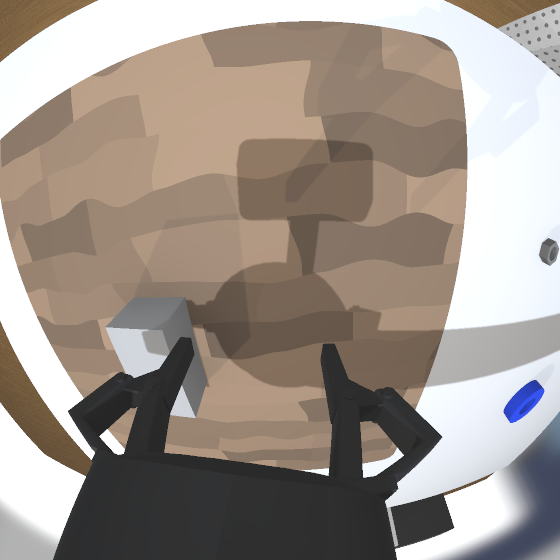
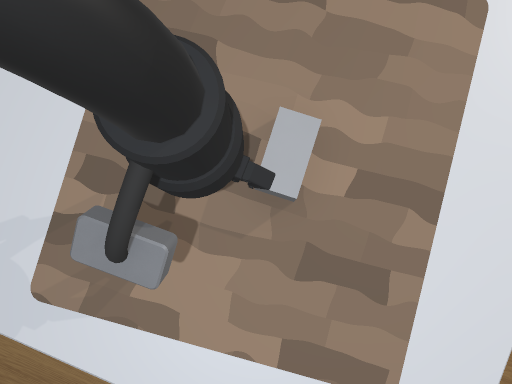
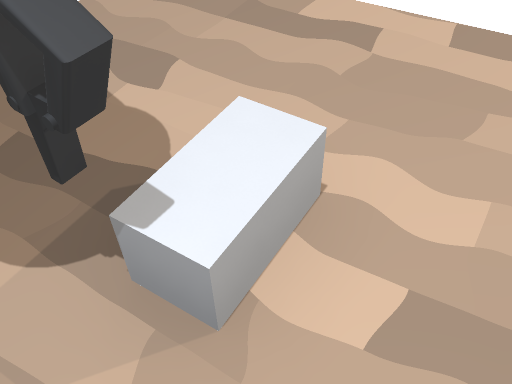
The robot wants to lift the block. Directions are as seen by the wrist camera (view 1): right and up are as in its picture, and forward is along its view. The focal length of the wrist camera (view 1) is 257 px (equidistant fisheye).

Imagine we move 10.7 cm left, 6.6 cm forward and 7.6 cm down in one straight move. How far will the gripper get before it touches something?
About 4.9 cm

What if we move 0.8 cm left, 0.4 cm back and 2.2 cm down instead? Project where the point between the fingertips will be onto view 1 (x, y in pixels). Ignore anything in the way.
(238, 396)
